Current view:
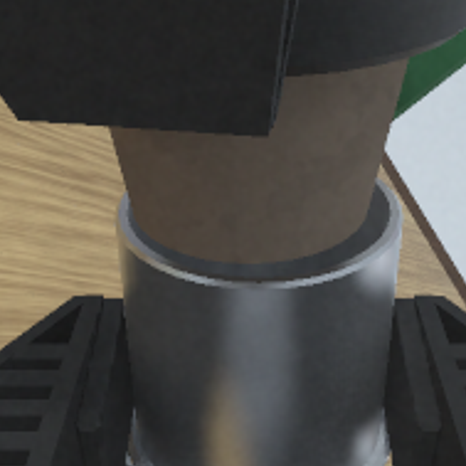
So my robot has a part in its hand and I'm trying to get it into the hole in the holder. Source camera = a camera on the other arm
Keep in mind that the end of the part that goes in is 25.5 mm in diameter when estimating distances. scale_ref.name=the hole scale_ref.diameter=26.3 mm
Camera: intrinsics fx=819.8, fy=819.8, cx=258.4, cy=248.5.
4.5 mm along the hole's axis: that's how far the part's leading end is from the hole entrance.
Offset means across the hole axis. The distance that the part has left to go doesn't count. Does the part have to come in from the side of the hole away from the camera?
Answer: No

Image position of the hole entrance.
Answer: (258, 203)

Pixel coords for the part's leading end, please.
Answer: (250, 199)

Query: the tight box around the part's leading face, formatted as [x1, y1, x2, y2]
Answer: [132, 149, 368, 262]

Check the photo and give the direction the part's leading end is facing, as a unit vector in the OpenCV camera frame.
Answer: [0.00, 0.85, 0.53]

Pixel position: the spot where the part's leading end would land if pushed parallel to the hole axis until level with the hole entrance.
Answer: (250, 242)
